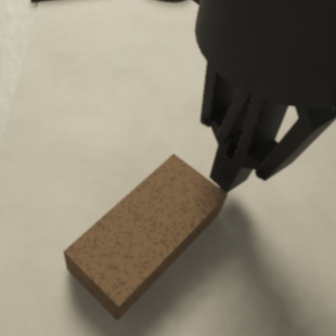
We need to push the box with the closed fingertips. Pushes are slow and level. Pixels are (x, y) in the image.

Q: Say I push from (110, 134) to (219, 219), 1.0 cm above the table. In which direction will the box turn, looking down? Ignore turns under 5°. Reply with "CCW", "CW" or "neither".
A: CW
